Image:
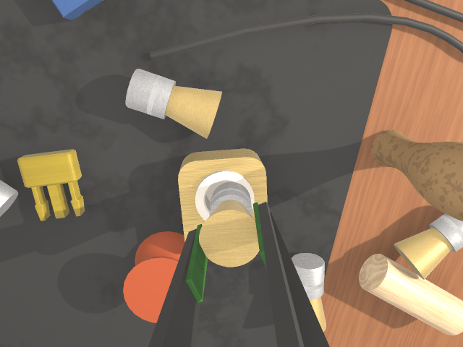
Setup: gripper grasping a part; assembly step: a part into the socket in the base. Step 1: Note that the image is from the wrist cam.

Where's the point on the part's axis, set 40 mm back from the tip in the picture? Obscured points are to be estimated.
(230, 235)
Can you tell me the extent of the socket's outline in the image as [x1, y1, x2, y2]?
[205, 181, 244, 218]
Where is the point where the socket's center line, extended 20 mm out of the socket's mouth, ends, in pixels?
(226, 215)
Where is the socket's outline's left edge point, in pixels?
(205, 202)
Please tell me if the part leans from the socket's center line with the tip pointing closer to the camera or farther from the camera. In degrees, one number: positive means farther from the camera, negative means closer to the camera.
-1
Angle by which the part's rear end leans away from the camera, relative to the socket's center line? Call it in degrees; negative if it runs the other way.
1
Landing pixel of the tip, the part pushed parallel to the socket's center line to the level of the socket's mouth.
(230, 197)
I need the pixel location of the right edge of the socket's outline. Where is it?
(244, 197)
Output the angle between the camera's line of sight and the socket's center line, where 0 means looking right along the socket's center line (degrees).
20°
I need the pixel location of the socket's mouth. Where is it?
(224, 200)
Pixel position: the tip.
(231, 199)
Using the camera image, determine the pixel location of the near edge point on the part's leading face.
(228, 182)
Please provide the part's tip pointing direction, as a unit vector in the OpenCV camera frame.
[0.00, -0.30, 0.95]
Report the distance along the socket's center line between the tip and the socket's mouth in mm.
3 mm
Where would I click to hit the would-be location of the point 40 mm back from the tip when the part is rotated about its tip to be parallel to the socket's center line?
(236, 233)
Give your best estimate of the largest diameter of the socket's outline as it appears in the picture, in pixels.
39 px
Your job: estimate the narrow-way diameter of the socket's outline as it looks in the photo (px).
37 px
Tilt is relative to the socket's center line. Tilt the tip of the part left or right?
Left
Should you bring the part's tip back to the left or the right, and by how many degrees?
The left, 3°
